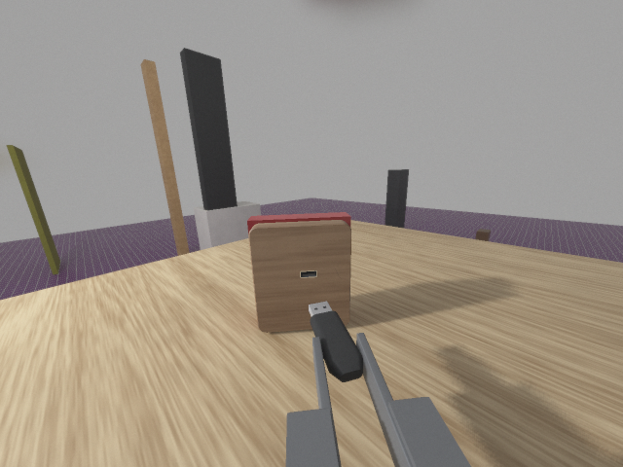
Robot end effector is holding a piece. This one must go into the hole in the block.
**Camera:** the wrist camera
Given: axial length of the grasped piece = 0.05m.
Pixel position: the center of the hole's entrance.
(308, 274)
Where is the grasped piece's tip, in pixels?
(317, 305)
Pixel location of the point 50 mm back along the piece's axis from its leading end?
(351, 375)
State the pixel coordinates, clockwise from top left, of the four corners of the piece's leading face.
(308, 304), (327, 300), (327, 307), (308, 310)
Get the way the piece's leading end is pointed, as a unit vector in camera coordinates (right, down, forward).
[-0.26, -0.29, 0.92]
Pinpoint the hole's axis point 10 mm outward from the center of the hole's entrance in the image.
(309, 280)
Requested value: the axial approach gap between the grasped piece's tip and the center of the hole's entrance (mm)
41.2 mm
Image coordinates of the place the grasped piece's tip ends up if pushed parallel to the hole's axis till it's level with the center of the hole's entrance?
(312, 276)
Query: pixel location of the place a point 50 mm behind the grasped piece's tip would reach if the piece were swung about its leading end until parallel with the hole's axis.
(331, 375)
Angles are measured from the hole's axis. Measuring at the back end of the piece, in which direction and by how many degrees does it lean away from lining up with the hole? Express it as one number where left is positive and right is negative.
-10°
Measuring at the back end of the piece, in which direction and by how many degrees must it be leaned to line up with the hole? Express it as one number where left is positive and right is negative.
+10°
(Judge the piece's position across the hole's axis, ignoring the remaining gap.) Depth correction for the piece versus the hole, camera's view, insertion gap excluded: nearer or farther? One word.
nearer
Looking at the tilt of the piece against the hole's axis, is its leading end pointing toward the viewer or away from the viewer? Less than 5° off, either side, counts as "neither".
neither
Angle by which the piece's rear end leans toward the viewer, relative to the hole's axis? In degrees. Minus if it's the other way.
-4
